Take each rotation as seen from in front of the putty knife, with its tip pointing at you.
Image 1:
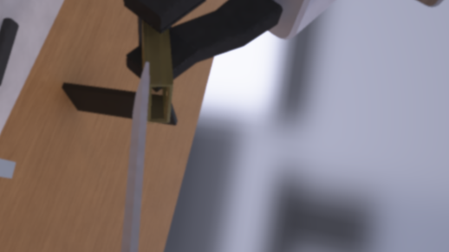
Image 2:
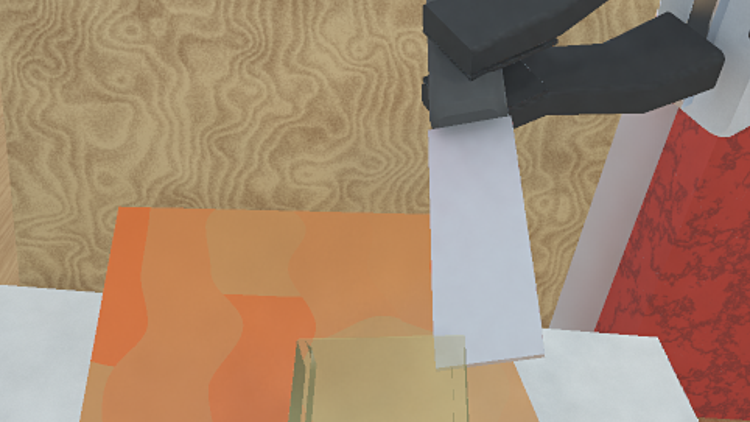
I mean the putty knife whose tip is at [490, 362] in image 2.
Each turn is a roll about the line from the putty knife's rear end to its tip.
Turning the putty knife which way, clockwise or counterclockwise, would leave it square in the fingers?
Clockwise
